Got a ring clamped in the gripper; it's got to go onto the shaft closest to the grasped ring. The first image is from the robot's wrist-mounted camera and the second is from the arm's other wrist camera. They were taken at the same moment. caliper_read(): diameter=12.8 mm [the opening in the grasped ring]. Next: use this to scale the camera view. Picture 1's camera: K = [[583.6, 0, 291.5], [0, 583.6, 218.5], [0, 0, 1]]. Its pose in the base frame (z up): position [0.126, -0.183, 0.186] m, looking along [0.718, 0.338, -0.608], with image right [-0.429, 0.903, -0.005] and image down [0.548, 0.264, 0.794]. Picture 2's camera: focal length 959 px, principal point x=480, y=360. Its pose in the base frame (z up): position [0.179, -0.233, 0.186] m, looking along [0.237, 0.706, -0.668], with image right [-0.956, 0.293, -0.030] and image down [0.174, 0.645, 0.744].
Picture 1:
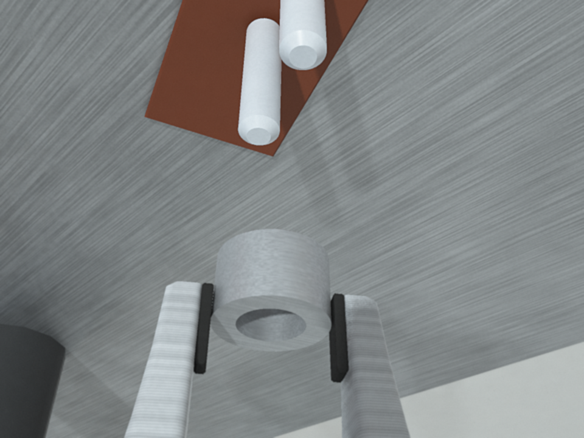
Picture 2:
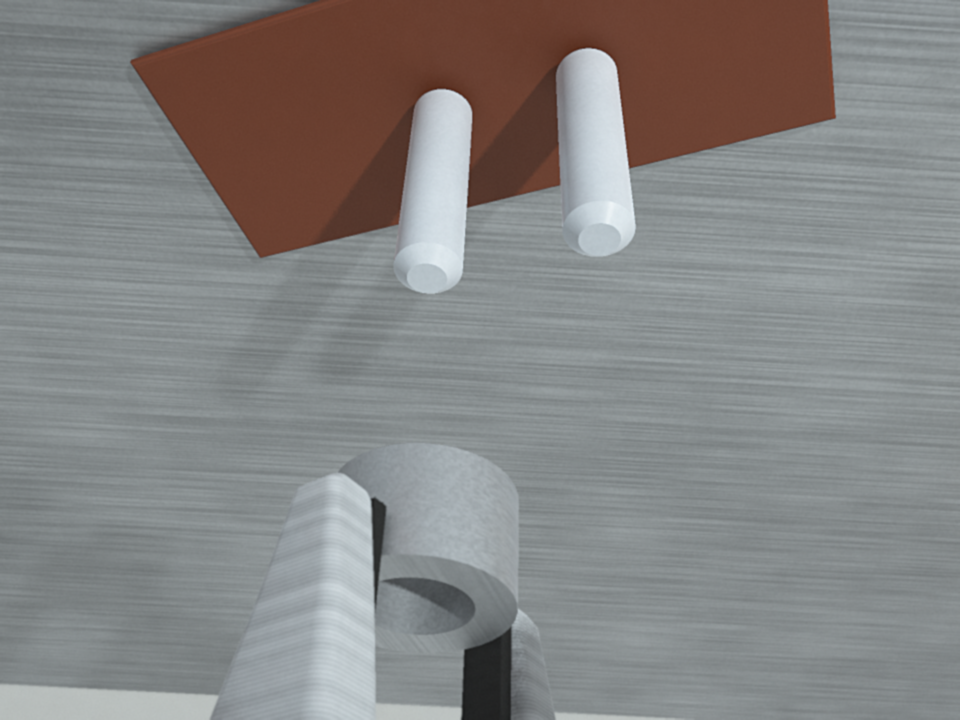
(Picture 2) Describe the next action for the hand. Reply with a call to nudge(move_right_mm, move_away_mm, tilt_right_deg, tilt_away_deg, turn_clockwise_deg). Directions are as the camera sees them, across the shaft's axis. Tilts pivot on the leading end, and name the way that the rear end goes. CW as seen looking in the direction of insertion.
nudge(-2.2, -3.7, 0, 0, 0)
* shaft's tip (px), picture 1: x=258, y=136
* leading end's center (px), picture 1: x=273, y=260
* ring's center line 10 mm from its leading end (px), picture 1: x=271, y=306
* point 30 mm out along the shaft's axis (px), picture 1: x=252, y=244
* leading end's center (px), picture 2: x=425, y=497
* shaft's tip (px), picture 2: x=427, y=278
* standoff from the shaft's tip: 33.0 mm
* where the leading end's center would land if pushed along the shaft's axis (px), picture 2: x=441, y=299
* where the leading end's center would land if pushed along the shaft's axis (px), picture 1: x=276, y=140
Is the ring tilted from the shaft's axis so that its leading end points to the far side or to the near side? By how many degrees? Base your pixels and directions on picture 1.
0°
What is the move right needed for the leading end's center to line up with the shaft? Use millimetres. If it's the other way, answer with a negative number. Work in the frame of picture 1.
-4.2
